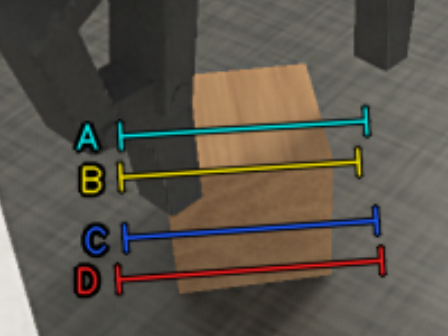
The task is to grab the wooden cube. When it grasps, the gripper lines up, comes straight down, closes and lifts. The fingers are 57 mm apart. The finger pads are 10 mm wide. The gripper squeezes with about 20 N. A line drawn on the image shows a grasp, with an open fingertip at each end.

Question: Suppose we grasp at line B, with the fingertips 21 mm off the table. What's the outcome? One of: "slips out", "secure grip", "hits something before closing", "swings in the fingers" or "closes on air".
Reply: secure grip
